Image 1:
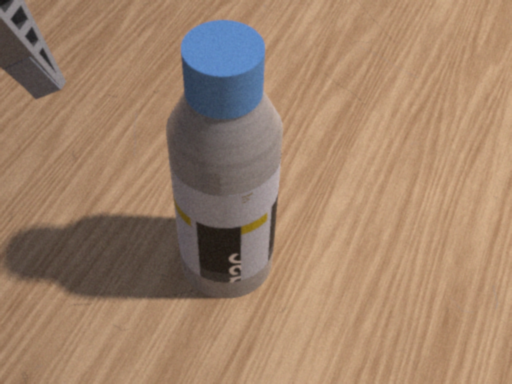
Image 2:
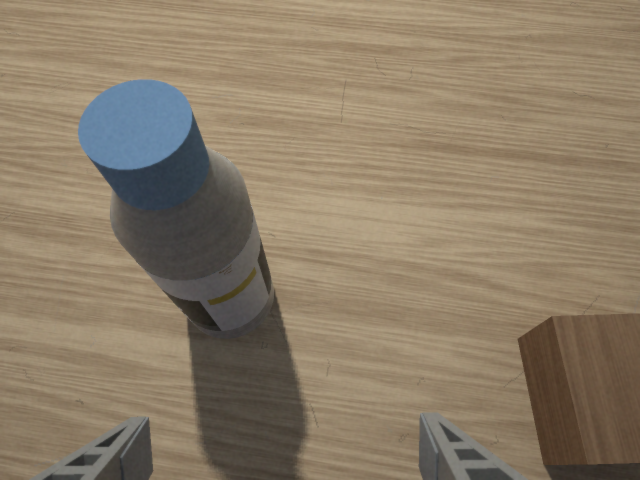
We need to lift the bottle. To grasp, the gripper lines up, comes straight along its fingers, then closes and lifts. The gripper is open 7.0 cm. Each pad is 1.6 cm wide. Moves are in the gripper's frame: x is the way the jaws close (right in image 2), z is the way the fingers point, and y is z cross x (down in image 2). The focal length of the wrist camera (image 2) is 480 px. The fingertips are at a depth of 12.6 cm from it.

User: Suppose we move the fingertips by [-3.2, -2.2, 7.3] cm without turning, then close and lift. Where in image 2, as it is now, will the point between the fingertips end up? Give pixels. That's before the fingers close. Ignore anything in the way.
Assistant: [216, 288]

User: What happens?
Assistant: It's held firmly, and lifts cleanly.
